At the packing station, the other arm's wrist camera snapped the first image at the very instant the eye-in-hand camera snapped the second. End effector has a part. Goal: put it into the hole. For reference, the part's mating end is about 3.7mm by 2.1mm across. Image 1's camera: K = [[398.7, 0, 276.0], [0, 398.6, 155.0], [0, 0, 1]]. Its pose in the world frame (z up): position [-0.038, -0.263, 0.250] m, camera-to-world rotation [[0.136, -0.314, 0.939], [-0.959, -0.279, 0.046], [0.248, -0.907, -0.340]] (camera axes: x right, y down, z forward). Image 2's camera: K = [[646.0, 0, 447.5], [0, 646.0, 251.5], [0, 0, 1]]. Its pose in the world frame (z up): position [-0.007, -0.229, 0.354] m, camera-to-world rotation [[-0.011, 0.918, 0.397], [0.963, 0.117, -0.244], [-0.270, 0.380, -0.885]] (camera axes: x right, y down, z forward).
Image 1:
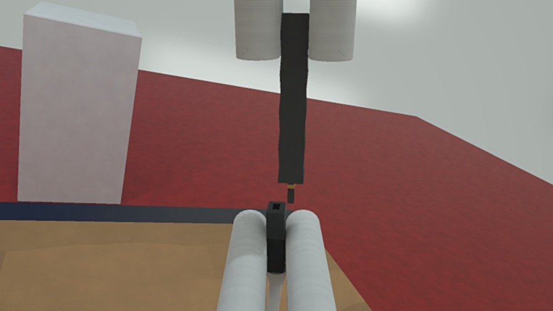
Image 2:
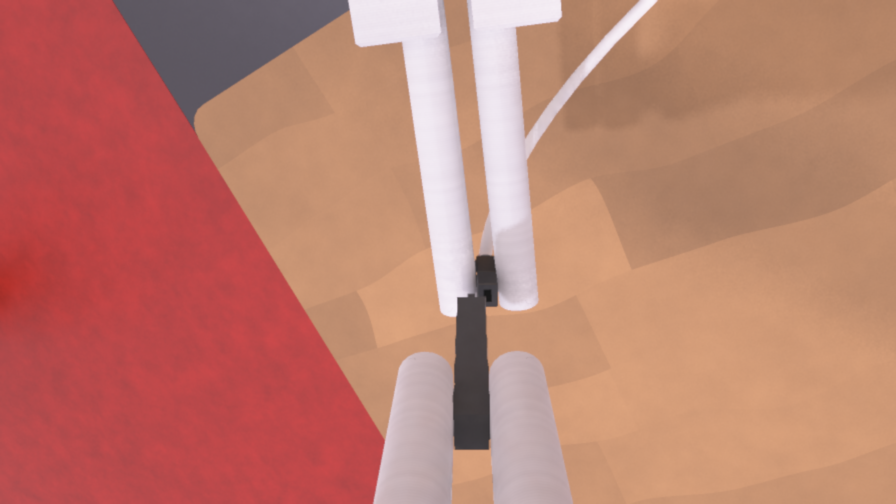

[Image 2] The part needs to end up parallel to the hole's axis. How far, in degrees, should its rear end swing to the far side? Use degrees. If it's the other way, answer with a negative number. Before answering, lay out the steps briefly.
If it were straight, the part would be seen about 24° from end-on
It's seen about 29° from end-on
Its rear end leans 29 - 24 = 5° to the far side, so its tip points to the near side
Answer: -5
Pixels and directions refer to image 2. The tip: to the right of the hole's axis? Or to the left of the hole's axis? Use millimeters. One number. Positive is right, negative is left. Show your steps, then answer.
Tip at (471, 298), hole at (487, 295)
Gap along the axis ≈ 2.2 mm
Pushed straight in, it lands at (471, 295)
Its miss has a component of 16.3 px left
Scale that way ≈ 3.48 px/mm
Offset = 16.3 / 3.48 = 4.7 mm
Answer: -4.7
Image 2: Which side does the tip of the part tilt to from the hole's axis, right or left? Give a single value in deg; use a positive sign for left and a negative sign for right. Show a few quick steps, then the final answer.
Tip at (471, 298)
50 mm back along its center line: (471, 411)
If it were straight, that would be at (473, 395)
The difference has a component of 2.7 px left
At about 4.68 px/mm, that's 2.7 / 4.68 = 0.6 mm
Its rear end leans asin(0.6 / 50) = 1° that way, so its tip points right
Answer: -1
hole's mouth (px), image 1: (276, 206)
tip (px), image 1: (290, 201)
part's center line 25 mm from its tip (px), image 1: (293, 124)
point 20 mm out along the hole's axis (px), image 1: (276, 148)
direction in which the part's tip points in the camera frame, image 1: [-0.02, 0.96, 0.30]
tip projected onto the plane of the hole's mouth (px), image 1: (290, 207)
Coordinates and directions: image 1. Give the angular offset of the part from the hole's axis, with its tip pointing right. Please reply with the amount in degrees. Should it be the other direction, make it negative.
-1
